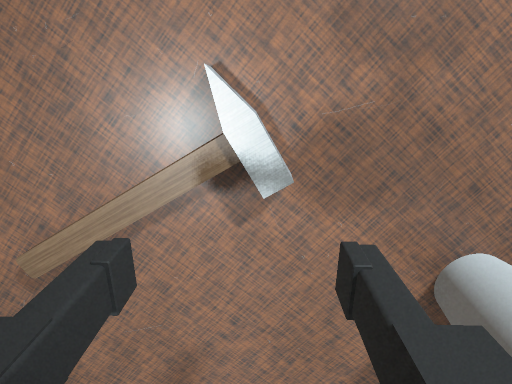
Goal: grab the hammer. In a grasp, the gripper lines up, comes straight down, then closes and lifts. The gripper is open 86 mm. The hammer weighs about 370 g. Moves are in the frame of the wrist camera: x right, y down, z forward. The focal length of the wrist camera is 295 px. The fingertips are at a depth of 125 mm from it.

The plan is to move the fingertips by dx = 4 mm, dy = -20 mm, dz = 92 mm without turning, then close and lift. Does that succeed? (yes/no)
no

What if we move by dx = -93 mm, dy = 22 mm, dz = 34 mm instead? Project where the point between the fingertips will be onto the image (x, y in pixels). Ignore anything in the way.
(66, 289)
